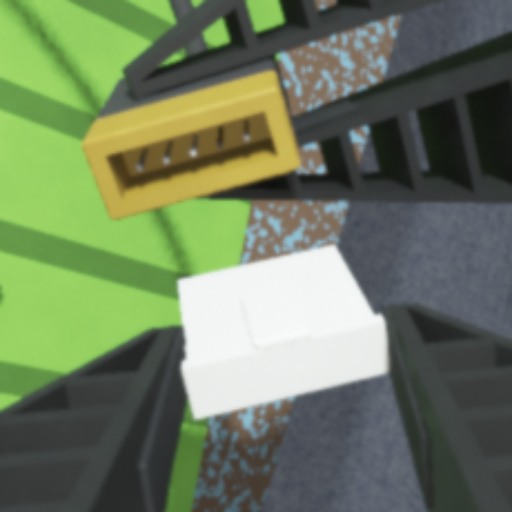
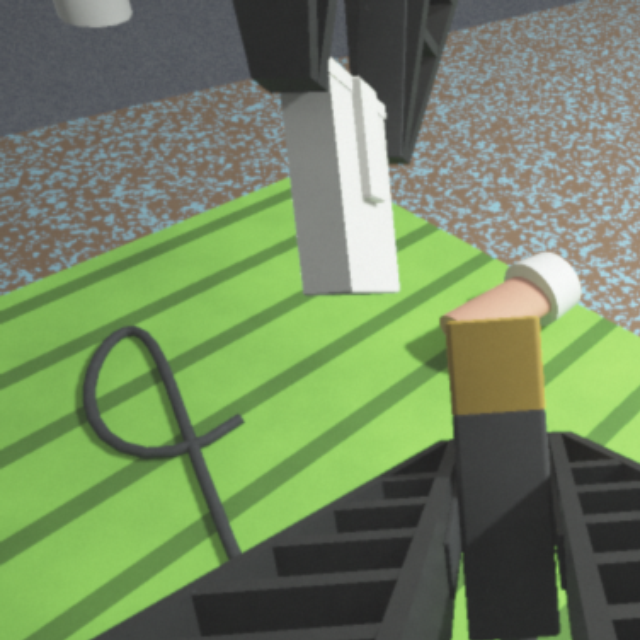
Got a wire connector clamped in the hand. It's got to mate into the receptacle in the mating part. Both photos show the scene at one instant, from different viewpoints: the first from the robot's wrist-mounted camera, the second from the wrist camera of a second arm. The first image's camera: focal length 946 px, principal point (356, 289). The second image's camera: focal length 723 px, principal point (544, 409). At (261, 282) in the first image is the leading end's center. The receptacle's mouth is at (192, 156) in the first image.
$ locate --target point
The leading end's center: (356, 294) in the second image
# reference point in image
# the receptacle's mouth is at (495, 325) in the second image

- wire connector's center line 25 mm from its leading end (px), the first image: (284, 354)
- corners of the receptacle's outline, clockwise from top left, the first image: (105, 155), (264, 111), (278, 156), (122, 200)
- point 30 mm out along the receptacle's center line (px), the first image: (180, 226)
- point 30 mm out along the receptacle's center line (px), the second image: (481, 130)
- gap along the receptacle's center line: 5.7 mm
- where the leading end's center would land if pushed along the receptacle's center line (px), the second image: (359, 332)
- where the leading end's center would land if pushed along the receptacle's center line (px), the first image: (260, 267)
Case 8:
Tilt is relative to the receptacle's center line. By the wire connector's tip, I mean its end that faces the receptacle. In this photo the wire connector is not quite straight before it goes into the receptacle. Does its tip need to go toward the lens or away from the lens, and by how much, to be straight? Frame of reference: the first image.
Toward the lens, 2°
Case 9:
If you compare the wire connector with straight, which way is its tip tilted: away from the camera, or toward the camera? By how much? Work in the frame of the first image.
Away from the camera, 2 degrees
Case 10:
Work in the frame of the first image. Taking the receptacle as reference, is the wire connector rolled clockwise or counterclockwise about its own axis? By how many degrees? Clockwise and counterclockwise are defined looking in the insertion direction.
clockwise, 6°
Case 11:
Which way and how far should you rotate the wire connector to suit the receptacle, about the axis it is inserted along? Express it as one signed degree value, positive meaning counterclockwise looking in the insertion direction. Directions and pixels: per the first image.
+6°
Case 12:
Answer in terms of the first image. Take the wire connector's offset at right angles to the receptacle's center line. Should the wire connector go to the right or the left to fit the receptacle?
It should go to the left.
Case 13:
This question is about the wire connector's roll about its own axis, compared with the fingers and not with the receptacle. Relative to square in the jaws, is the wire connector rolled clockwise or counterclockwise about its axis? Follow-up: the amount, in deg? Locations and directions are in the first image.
counterclockwise, 5°
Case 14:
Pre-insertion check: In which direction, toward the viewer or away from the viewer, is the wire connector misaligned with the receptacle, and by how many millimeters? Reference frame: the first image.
Away from the viewer, 17.5 mm
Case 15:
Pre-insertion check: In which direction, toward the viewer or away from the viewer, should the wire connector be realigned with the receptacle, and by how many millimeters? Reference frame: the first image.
Toward the viewer, 17.5 mm
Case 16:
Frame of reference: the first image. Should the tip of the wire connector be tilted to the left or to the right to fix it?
The tip should be tilted to the right.
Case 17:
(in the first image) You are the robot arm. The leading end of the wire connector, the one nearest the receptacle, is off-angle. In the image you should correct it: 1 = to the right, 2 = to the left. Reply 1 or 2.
1
